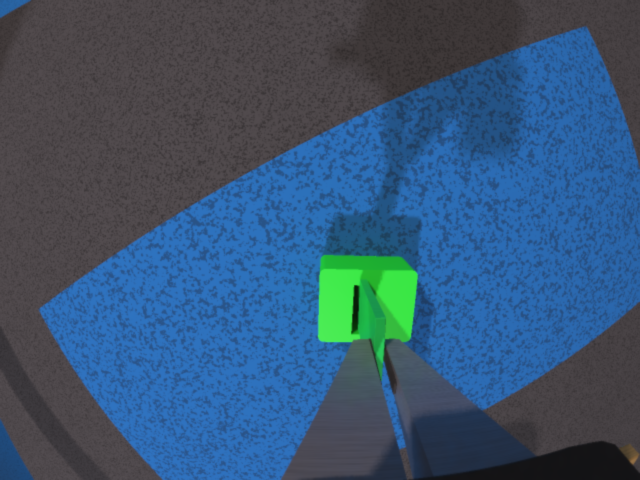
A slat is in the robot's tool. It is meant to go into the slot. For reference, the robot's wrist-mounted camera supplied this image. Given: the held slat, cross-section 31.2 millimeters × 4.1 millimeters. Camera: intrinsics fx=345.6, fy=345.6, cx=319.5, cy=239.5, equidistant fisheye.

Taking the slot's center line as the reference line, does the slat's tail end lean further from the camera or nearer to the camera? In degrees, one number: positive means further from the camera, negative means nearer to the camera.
-5
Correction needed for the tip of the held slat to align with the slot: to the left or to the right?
left
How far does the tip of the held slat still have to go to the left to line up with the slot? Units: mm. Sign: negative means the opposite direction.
4.0
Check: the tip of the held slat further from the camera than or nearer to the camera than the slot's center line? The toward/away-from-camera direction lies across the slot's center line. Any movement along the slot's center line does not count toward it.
nearer
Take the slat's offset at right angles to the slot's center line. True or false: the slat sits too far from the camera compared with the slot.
False
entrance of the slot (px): (357, 310)
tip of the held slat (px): (362, 304)
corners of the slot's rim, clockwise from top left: (353, 285), (363, 285), (360, 334), (351, 334)
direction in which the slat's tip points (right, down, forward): [0.03, -0.09, 1.00]
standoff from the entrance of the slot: 2.5 mm
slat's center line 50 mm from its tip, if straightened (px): (372, 342)
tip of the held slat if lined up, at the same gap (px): (357, 312)
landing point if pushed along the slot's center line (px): (361, 303)
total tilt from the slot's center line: 5°
